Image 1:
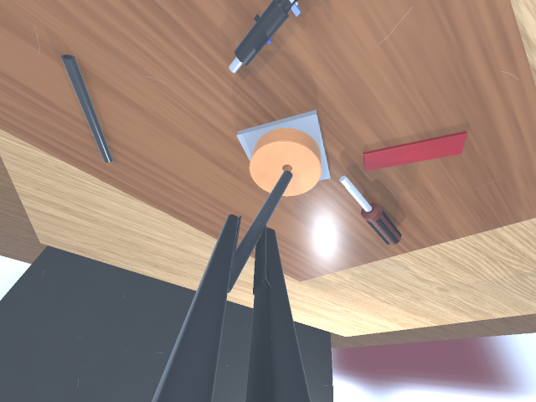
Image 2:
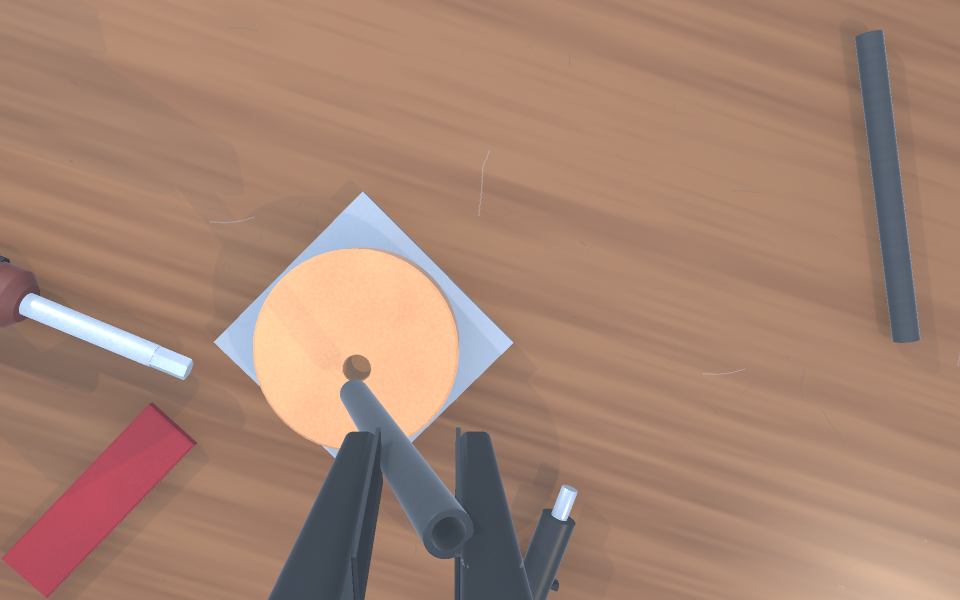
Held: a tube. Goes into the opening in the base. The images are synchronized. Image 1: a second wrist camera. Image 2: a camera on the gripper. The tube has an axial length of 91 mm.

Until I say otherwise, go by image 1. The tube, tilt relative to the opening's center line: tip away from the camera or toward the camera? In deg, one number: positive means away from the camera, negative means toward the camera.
7

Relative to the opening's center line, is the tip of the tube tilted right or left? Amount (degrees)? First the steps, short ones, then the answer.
Tip at [287, 174]
50 mm back along its center line: [259, 223]
If it were straight, that would be at [281, 235]
The difference has a component of 22.6 px left
At about 1.79 px/mm, that's 22.6 / 1.79 = 12.6 mm
Its rear end leans asin(12.6 / 50) = 15° that way, so its tip points right
Answer: right, 15 degrees

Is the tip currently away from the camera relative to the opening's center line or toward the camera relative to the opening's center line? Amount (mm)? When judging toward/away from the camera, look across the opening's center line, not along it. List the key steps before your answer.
Image 1: tip at [287, 174], opening at [287, 168]
Image 2: tip at [354, 393], opening at [356, 368]
Let g be the gap along the axis, d the offset away from image 1's camera, and s the offset to the right in image 1
s ≈ 0.8 mm
In image 1 it looks 4.4 mm out along the axis: 0.66 g + 0.75 d = 4.4
In image 2 it looks 3.4 mm across the axis (right is positive): -0.88 d - 0.48 s = 3.4
Solving: g = 11.6 mm, d = -4.3 mm
Answer: toward, 4.3 mm
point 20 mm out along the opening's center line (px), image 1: [285, 187]
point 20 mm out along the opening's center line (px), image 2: [345, 383]
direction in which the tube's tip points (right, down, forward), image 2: [-0.30, -0.11, 0.95]
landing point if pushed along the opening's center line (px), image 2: [360, 384]
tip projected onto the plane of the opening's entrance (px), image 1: [288, 164]

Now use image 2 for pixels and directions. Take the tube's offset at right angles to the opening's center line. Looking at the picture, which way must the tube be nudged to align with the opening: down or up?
Up

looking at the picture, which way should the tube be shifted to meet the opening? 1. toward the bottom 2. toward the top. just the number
2

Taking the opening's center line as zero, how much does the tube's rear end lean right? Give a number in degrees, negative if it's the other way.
16

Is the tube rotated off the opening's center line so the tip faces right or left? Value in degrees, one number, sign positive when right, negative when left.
-16
